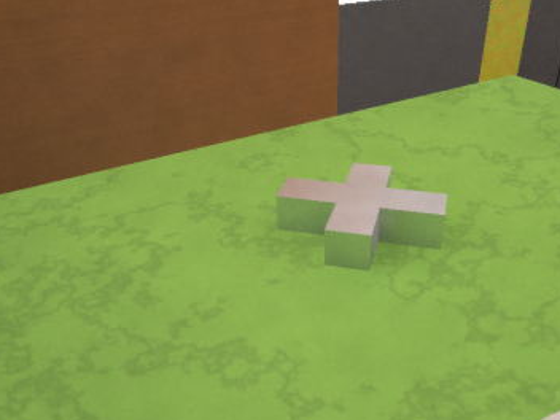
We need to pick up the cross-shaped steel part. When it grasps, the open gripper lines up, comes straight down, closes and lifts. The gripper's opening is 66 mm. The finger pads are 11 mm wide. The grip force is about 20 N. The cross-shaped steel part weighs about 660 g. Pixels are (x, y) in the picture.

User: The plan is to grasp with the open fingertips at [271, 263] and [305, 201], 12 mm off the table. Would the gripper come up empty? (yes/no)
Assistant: yes
